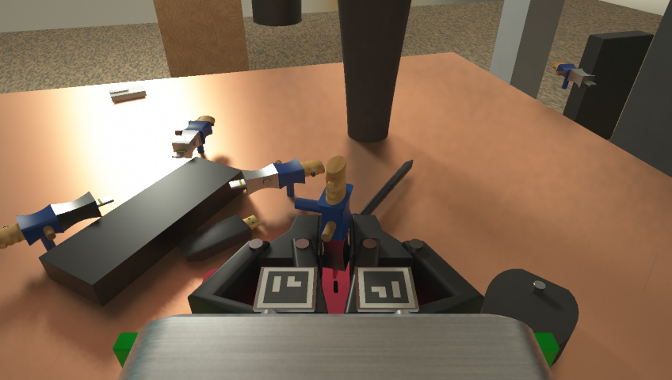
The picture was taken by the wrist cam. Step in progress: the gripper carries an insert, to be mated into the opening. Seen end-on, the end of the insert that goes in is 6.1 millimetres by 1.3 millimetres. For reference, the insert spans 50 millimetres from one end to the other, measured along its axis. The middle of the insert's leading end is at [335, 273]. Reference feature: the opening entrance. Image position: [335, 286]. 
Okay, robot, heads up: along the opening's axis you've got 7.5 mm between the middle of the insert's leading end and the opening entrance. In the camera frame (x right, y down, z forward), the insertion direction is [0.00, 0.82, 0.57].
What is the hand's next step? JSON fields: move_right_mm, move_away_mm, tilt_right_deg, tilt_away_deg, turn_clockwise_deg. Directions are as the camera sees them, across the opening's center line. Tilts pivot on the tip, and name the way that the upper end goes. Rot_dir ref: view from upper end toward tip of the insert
{"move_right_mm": -0.1, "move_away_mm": -0.1, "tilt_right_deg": 0, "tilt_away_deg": 0, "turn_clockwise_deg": -17}

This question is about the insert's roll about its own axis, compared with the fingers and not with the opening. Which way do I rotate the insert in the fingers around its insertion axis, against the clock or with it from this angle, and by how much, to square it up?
Against the clock, 15°

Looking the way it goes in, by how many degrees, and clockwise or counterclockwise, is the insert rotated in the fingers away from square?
It's rotated 15° clockwise away from square.

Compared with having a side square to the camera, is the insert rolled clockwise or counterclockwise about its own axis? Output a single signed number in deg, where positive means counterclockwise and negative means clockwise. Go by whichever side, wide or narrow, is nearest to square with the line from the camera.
-15
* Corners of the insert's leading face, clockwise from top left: [336, 267], [339, 268], [335, 279], [332, 278]
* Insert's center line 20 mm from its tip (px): [335, 234]
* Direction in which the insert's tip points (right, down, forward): [0.00, 0.82, 0.57]
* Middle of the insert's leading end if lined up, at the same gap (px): [335, 273]
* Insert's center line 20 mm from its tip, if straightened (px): [335, 234]
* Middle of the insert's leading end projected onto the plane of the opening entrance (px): [335, 286]
